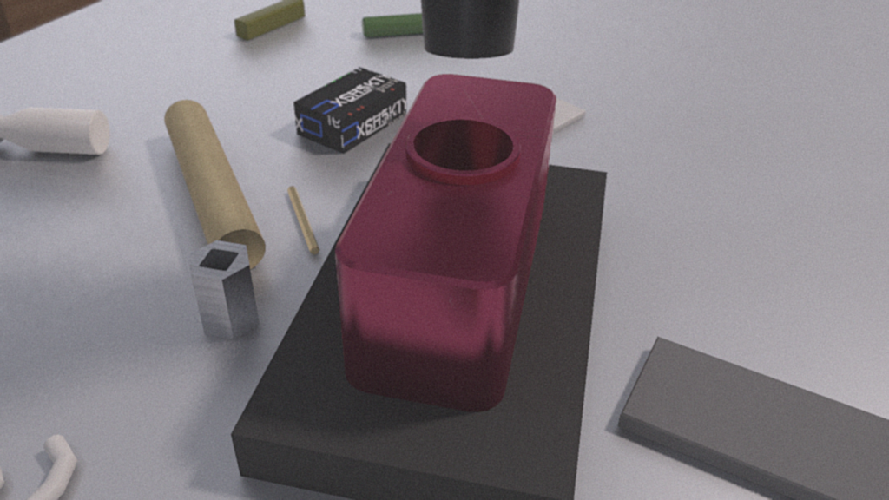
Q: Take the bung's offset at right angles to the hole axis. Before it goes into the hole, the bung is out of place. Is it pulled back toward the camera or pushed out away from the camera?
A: Pushed out
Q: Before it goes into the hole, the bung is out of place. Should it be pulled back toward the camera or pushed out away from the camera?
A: Pulled back
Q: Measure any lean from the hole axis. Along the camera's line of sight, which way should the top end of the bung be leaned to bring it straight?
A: Toward the camera
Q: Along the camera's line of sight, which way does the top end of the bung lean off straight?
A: Away from the camera
